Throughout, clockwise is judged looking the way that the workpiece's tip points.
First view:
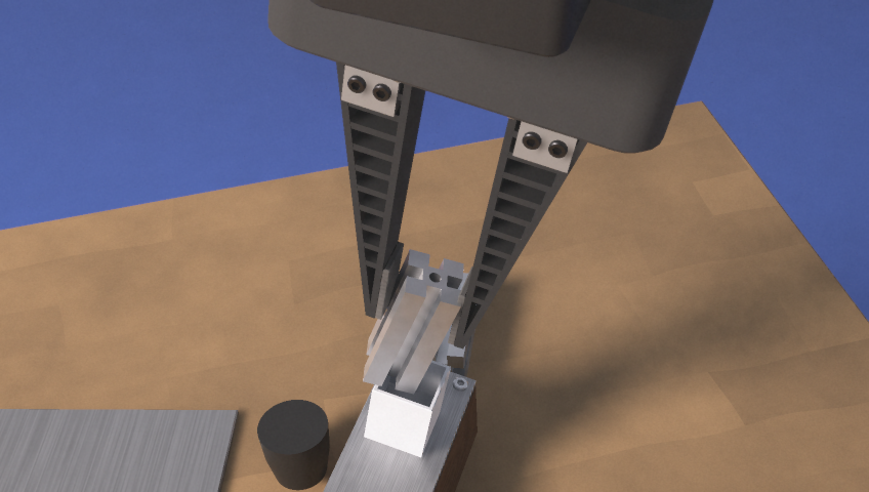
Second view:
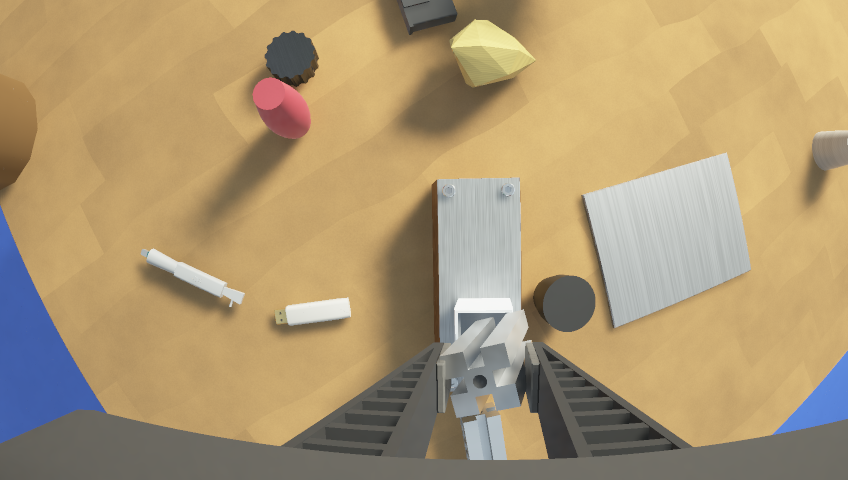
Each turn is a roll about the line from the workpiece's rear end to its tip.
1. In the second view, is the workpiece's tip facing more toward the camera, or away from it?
Away

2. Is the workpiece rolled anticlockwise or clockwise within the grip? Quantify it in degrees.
Anticlockwise, 15 degrees

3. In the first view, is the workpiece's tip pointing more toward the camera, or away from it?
Away
